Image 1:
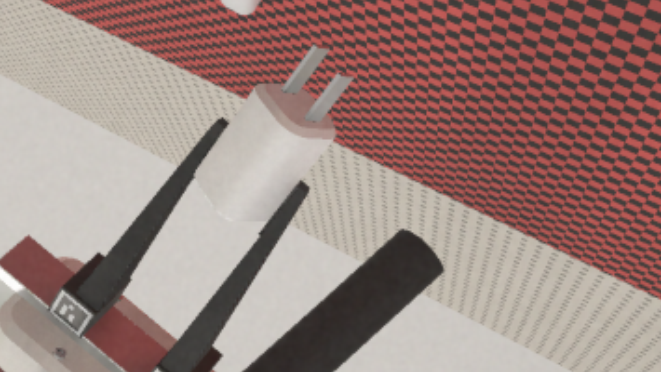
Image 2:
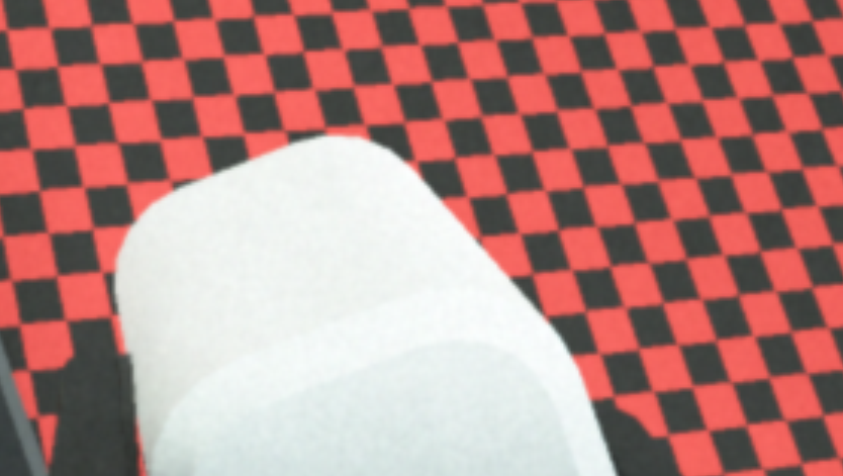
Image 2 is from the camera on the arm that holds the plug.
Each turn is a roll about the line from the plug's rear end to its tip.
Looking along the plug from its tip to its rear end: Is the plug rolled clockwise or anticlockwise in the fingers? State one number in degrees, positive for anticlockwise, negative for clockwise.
-28

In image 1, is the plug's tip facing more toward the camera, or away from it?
toward

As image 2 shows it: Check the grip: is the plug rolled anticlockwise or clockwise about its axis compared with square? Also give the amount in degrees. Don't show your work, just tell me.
anticlockwise, 28°

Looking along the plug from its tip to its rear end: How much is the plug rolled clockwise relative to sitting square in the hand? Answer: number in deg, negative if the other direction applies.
+28
